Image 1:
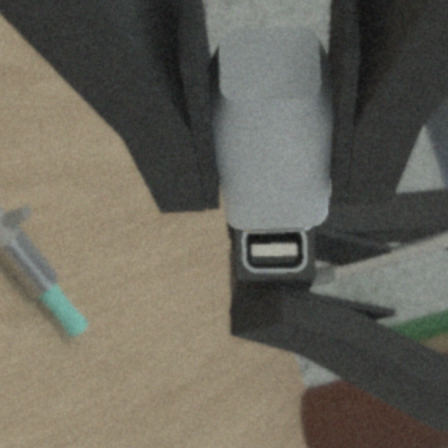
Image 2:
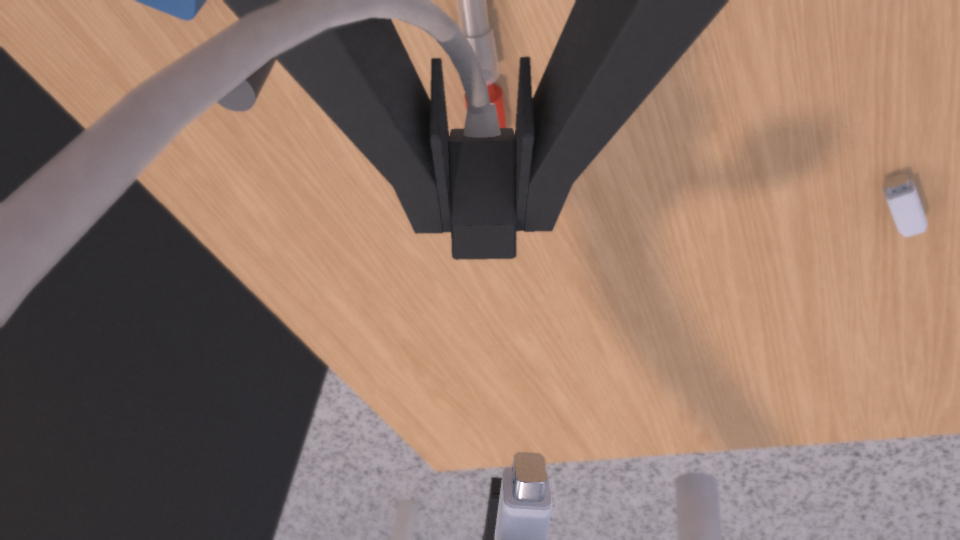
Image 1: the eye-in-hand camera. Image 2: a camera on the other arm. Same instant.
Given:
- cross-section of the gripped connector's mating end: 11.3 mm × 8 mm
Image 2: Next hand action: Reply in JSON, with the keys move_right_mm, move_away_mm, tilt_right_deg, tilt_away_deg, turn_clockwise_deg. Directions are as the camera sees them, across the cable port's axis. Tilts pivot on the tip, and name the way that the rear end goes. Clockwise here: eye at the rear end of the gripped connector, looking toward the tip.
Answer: {"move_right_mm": -10.4, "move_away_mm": -5.0, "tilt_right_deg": 6, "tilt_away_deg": -5, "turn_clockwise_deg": 0}
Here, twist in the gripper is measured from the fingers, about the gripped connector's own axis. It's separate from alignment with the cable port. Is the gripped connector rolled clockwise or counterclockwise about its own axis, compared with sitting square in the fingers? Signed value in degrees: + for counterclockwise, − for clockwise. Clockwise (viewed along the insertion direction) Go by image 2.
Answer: 0.0
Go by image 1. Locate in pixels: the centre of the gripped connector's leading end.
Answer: (276, 208)
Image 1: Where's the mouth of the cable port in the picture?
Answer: (274, 248)
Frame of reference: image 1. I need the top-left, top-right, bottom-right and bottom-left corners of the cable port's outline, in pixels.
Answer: (245, 229), (302, 228), (304, 268), (246, 269)
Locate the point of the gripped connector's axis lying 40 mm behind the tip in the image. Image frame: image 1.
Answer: (270, 66)
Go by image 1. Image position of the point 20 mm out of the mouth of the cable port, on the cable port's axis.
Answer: (282, 219)
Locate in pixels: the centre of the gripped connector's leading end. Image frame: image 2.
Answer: (530, 466)
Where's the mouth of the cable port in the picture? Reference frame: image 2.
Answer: (484, 247)
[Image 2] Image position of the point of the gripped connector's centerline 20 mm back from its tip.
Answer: (521, 526)
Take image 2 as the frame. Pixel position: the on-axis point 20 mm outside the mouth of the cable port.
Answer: (485, 332)
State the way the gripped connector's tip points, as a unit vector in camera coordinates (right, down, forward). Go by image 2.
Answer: [0.09, -0.90, -0.42]
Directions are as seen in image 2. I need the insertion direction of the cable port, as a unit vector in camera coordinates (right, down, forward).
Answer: [-0.01, -0.94, -0.34]
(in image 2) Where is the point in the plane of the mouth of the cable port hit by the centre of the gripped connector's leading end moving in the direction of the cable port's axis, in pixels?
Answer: (531, 239)
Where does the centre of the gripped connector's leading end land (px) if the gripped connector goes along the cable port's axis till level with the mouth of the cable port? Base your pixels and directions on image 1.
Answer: (253, 300)
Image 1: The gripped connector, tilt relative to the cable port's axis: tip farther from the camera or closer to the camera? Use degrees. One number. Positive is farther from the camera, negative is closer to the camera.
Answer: -4.5
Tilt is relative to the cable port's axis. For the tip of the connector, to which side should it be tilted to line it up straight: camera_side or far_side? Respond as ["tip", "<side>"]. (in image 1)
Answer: ["tip", "far_side"]
